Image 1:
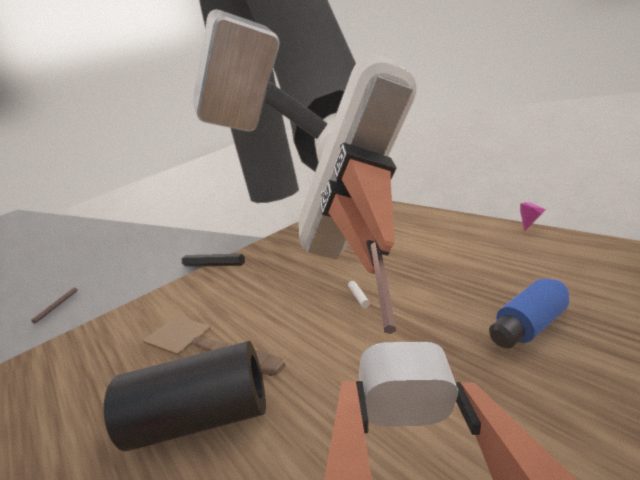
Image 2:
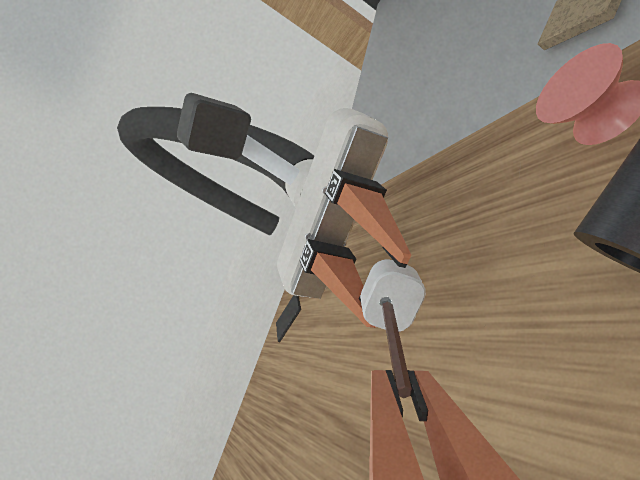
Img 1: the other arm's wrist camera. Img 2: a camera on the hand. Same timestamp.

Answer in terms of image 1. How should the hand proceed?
Tilt the held component's rear end 3° left, pivoting on its tip. Turn it 18° clockwise, as seen from its rear end. Shift the held component 3 mm right and 3 mm away from the camera. Then guide it straight in.
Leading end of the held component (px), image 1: (390, 330)
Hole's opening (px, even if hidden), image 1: (404, 356)
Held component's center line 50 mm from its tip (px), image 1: (376, 249)
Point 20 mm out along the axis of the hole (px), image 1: (393, 316)
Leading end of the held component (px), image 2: (387, 306)
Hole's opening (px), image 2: (385, 302)
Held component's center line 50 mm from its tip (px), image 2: (402, 385)
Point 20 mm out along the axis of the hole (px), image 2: (391, 324)
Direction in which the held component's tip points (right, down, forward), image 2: [0.06, -0.38, 0.92]
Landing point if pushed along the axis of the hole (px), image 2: (384, 295)
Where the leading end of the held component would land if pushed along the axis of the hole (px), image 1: (395, 353)
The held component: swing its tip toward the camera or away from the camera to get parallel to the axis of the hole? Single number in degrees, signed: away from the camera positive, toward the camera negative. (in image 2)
2
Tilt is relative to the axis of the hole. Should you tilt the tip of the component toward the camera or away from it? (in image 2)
away
